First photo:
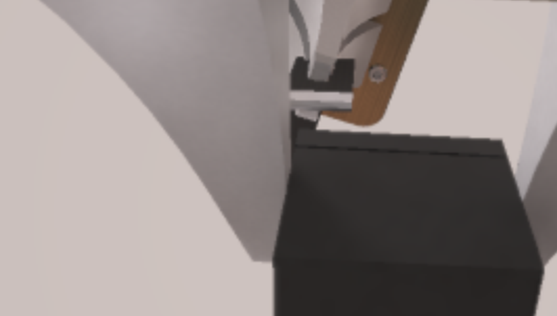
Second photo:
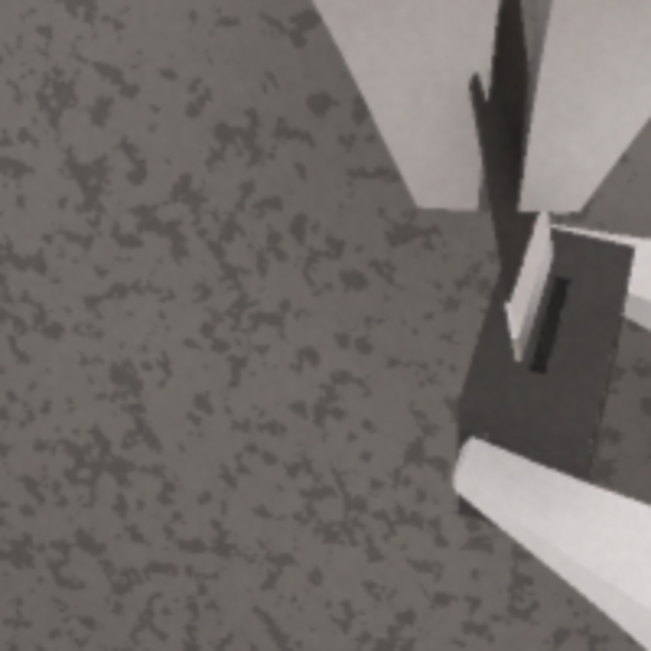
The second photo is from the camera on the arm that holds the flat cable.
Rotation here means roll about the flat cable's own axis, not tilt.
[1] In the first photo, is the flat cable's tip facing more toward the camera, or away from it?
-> Toward
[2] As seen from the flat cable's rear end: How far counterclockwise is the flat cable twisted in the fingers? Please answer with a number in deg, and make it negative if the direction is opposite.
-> -16
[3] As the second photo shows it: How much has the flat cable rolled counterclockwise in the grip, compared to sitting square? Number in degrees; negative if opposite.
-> -16
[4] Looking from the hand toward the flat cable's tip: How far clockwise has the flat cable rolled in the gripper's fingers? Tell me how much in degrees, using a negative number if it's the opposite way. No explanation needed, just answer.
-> +16
